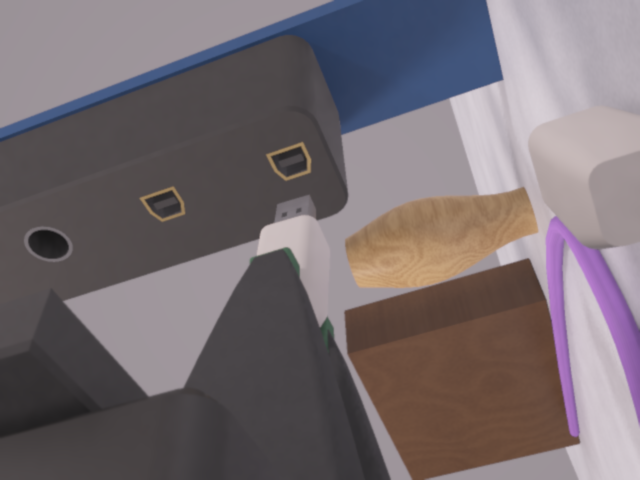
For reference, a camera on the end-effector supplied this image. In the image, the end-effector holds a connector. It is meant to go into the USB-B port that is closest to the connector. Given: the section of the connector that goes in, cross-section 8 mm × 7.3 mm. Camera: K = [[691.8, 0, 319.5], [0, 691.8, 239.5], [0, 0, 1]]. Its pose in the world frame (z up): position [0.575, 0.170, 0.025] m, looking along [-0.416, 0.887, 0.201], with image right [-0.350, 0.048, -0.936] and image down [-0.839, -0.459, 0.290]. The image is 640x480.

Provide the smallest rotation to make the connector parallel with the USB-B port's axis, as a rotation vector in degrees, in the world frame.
[3, -1, -6]
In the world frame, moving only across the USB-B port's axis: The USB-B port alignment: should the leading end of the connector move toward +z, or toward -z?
+z
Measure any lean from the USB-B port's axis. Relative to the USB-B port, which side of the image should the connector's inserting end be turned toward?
Left
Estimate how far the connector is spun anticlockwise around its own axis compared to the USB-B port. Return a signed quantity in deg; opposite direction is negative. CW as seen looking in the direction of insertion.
0
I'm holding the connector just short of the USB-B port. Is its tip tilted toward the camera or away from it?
Away from the camera.
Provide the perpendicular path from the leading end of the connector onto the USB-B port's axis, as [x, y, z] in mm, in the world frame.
[-0.9, 0.2, 2.1]
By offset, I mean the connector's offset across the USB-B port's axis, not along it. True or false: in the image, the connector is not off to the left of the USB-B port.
True
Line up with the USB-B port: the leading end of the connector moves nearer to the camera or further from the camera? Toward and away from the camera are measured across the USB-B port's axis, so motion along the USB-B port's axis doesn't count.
Further
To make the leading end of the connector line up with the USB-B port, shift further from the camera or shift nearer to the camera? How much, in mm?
Further, 2 mm
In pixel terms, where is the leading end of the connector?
(299, 211)
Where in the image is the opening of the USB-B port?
(291, 162)
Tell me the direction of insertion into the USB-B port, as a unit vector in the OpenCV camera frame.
[-0.04, -0.65, 0.76]
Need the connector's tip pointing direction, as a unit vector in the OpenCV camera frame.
[0.04, -0.59, 0.81]
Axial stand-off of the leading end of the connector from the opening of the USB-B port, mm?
22 mm
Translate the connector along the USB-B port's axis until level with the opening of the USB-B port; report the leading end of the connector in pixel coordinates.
(297, 157)
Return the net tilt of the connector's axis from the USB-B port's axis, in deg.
6 degrees
